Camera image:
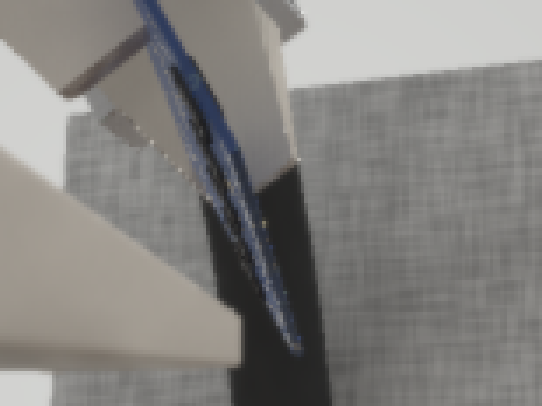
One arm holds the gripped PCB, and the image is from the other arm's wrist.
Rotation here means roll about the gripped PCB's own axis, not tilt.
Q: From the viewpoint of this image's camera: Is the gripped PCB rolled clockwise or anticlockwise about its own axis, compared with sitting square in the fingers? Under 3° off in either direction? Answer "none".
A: clockwise
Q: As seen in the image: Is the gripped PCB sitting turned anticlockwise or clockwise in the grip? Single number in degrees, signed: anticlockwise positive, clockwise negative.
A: -18
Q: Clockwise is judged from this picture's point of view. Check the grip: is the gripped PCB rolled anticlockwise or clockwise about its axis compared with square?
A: clockwise
